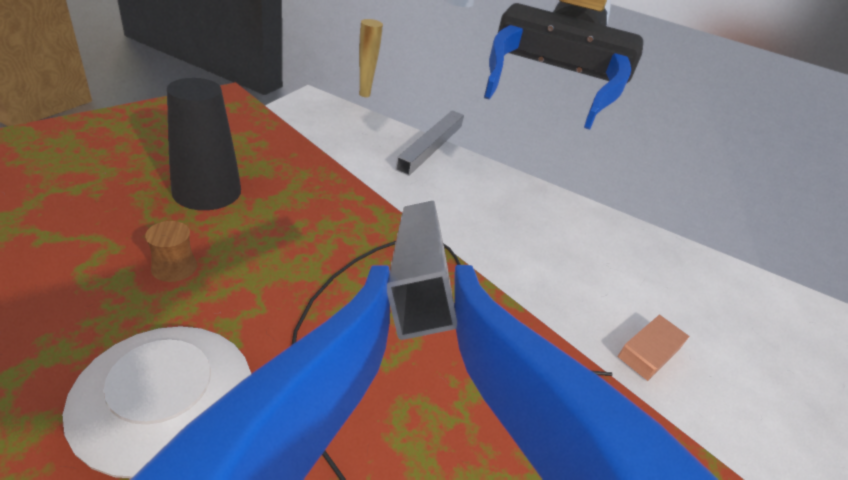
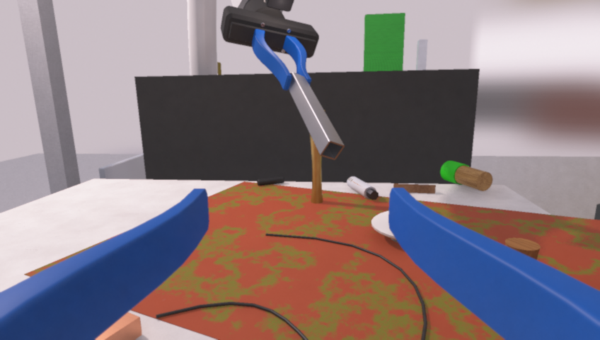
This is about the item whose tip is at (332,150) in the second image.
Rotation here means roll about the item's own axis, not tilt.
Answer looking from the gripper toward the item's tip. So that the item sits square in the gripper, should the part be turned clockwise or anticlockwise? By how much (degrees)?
12° clockwise
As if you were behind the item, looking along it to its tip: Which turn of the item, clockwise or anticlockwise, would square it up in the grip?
clockwise
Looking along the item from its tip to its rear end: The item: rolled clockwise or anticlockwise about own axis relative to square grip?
clockwise
